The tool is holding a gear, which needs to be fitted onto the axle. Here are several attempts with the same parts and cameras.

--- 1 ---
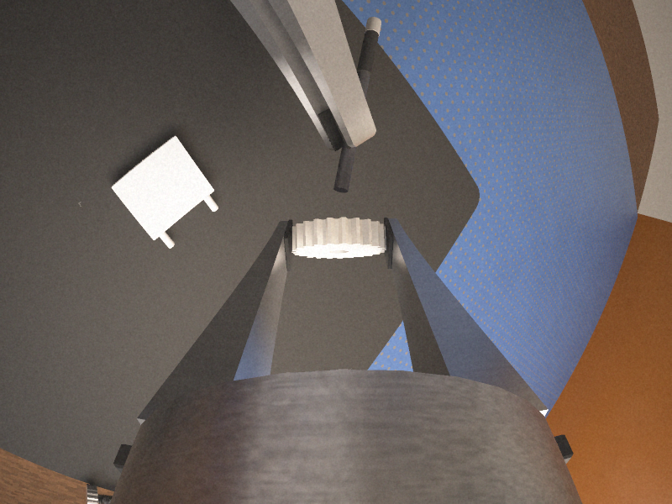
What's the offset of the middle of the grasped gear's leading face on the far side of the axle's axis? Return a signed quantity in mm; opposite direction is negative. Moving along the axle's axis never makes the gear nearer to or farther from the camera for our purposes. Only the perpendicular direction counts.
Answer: +4.1
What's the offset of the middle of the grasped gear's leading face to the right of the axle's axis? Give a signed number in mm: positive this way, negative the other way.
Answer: +2.1
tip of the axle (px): (340, 190)

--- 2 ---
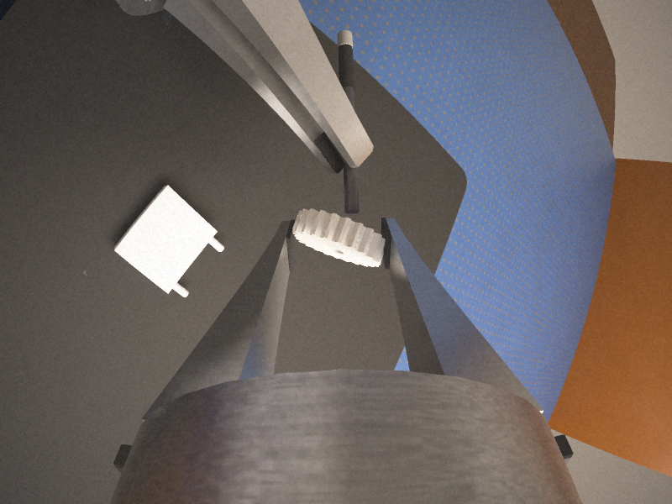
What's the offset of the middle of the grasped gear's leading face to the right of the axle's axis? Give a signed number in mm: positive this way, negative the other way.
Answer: -4.2
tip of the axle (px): (351, 211)

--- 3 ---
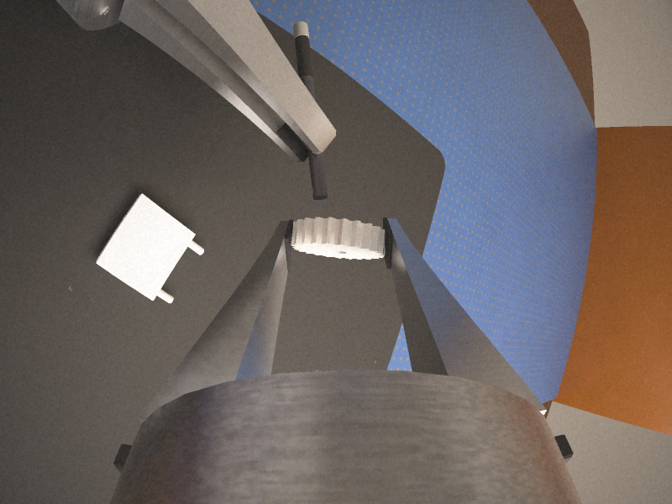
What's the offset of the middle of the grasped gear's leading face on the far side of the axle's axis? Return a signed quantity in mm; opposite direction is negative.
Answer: +1.8
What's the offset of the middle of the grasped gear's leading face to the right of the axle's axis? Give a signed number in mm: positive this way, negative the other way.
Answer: +6.4
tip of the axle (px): (320, 197)

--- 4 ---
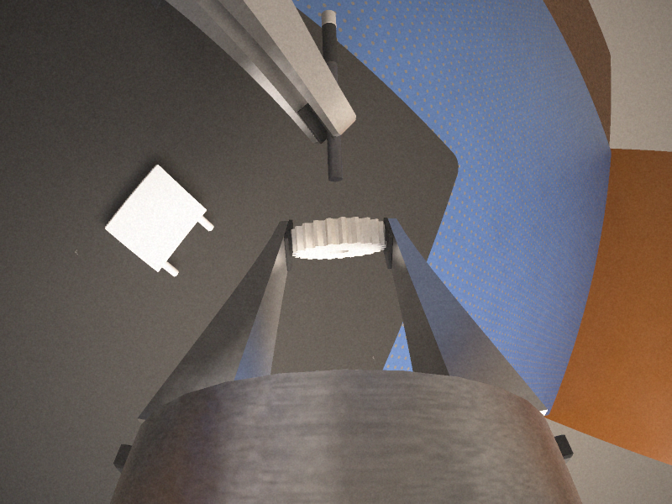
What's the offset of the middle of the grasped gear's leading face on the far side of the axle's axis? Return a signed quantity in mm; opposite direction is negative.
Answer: +2.3
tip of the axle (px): (335, 179)

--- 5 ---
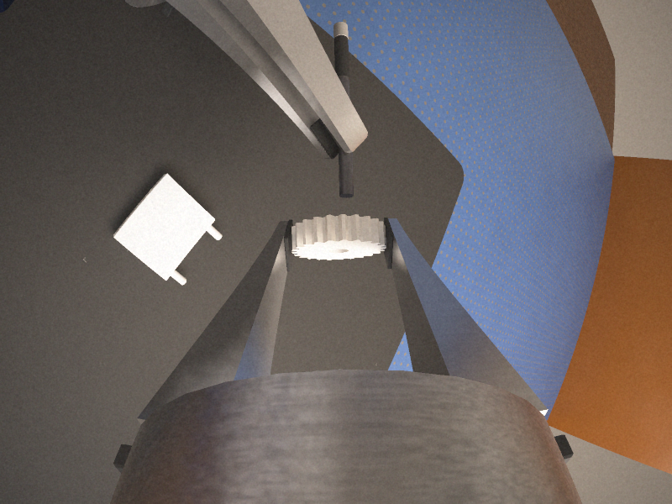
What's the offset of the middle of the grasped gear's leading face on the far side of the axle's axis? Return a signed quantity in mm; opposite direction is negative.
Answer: -1.1
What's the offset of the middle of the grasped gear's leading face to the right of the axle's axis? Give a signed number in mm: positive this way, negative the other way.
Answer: -4.1
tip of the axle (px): (346, 195)

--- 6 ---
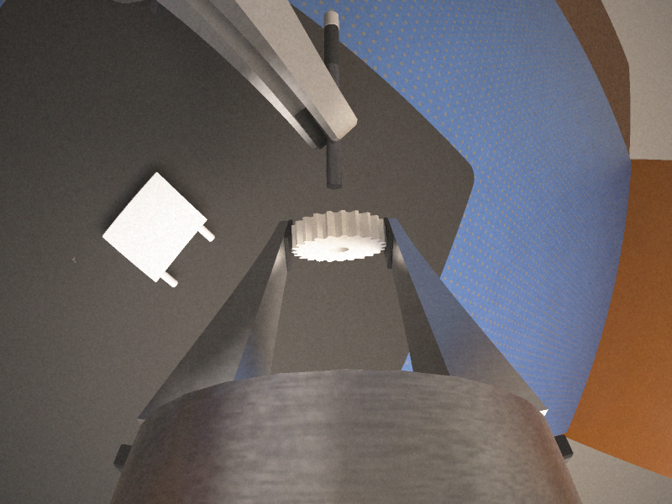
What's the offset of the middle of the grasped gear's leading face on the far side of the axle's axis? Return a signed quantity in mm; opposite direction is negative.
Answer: +11.8
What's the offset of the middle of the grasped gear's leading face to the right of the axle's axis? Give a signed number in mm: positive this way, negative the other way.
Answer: +1.1
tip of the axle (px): (334, 186)

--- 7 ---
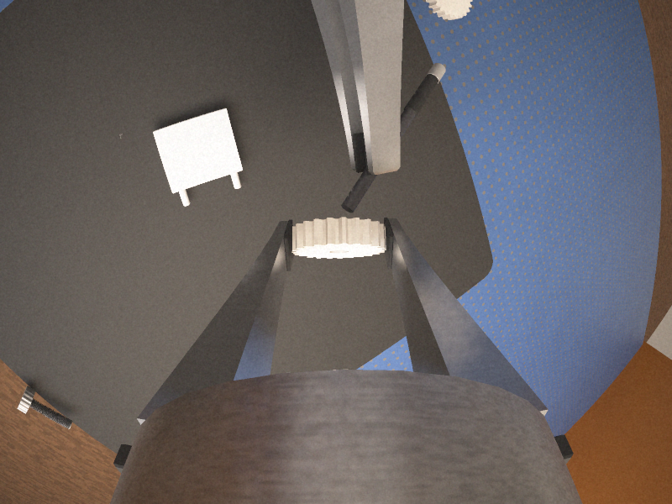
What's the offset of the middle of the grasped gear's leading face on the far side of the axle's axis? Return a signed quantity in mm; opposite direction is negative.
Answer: -4.5
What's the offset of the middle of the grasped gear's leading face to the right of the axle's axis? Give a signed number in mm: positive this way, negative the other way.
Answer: +1.5
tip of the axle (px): (347, 208)

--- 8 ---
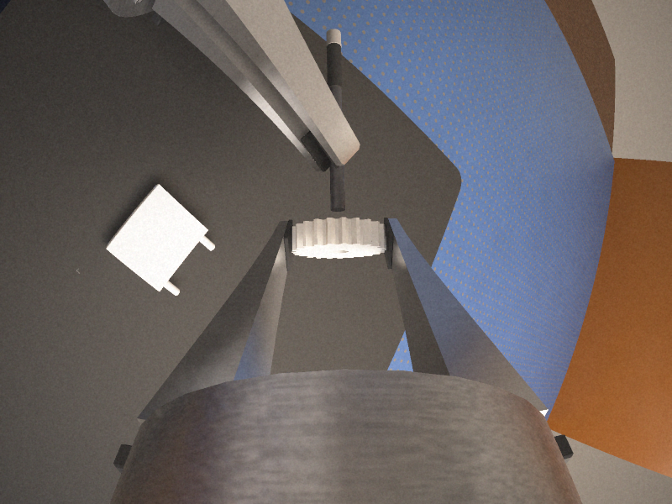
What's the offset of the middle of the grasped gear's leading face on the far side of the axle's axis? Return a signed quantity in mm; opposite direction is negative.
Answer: 0.0
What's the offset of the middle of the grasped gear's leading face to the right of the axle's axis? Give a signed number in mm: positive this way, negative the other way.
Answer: 0.0
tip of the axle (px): (337, 209)
